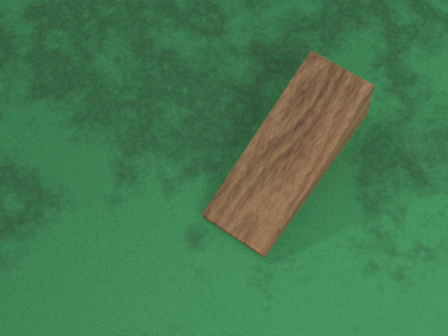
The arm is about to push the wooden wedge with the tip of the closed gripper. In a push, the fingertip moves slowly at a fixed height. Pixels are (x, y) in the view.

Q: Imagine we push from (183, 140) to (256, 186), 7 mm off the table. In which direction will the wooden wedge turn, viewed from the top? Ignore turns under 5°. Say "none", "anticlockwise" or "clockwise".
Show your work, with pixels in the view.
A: In the view, it goes mostly right.
The center of mass is at (303, 135).
The push's line passes below the center of mass.
Pushing right, below the center of mass, turns it counterclockwise.
Answer: anticlockwise
